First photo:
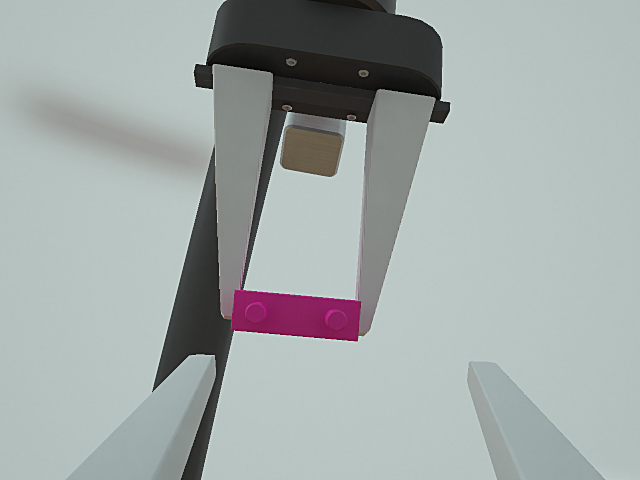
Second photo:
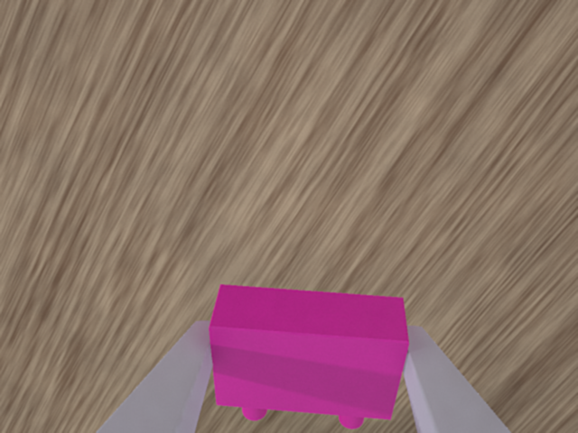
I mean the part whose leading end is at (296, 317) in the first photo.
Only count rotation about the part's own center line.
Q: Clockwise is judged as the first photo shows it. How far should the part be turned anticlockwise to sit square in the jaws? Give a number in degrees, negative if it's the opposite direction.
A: -2
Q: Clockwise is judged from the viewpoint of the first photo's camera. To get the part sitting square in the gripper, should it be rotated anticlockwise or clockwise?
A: Clockwise
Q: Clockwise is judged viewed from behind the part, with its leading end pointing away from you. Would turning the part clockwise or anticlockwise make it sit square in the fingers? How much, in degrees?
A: 2 deg anticlockwise
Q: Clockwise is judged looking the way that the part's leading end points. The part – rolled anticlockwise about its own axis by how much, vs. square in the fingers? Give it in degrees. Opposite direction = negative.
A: -2
